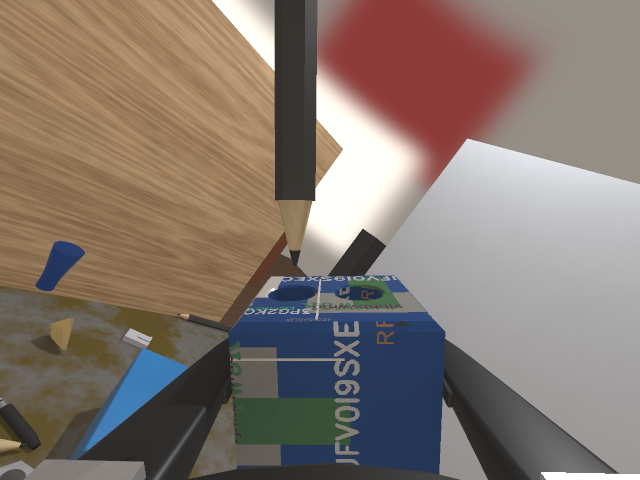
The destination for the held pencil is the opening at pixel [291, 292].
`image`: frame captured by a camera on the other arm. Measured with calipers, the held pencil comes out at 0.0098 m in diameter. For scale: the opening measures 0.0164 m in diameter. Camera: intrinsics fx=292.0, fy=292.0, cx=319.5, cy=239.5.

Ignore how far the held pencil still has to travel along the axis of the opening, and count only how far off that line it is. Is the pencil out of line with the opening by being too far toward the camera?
Yes
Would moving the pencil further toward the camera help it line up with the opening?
No
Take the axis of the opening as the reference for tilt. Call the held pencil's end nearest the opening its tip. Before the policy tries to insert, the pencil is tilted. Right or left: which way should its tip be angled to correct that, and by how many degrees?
Right, 2 degrees
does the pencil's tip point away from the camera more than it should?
no
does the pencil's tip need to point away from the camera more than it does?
yes
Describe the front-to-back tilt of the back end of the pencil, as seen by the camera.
Leaning away from the camera
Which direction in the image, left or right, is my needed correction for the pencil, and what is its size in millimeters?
Left, 1.1 mm
